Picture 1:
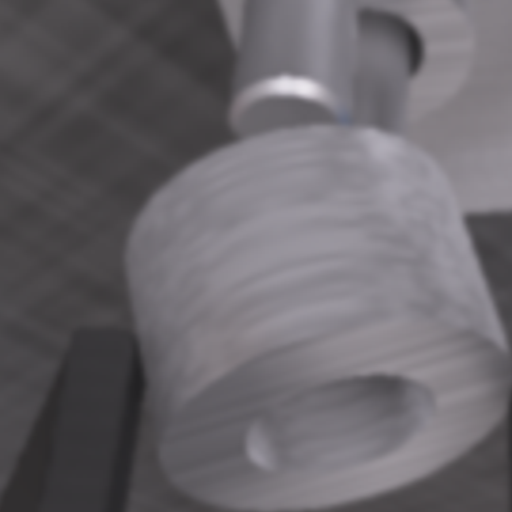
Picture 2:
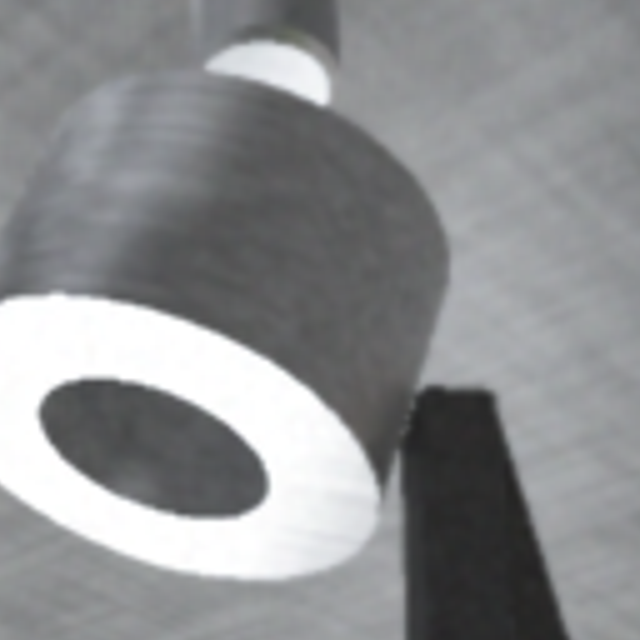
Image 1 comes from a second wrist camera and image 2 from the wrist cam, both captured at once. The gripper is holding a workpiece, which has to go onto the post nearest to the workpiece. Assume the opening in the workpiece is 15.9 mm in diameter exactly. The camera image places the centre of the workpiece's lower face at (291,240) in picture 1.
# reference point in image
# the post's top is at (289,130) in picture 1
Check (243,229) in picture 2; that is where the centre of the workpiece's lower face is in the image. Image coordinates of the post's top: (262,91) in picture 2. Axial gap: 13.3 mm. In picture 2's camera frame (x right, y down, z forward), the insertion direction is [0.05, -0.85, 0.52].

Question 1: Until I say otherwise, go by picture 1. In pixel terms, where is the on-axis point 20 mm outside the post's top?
(273,301)

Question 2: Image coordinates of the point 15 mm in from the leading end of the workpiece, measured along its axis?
(329,382)

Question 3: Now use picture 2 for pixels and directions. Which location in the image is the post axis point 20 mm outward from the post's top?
(256,308)

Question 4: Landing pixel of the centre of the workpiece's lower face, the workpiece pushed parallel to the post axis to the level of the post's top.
(248,90)

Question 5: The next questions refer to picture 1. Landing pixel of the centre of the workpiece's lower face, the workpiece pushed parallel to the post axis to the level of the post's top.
(301,130)

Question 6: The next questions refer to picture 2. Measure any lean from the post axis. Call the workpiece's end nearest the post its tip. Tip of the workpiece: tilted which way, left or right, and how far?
15.9° to the right

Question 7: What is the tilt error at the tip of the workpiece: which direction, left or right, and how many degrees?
Right, 15.9°

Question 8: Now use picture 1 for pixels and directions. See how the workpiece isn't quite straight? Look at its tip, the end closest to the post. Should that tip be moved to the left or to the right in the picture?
Right

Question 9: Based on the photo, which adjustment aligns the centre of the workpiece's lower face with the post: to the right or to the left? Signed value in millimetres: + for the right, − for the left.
-1.1
